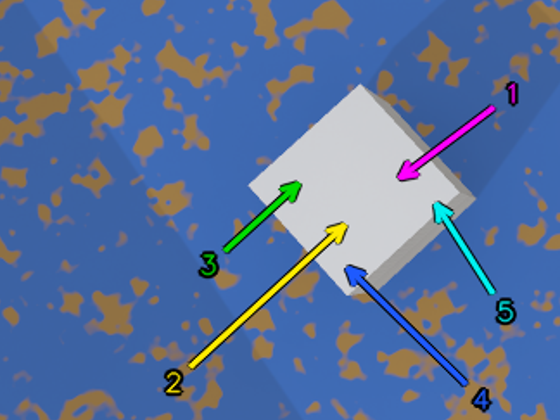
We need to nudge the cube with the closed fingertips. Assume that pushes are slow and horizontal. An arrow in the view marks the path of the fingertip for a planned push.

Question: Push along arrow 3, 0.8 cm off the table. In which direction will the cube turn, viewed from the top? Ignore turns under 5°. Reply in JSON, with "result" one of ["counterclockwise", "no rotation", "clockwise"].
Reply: {"result": "clockwise"}
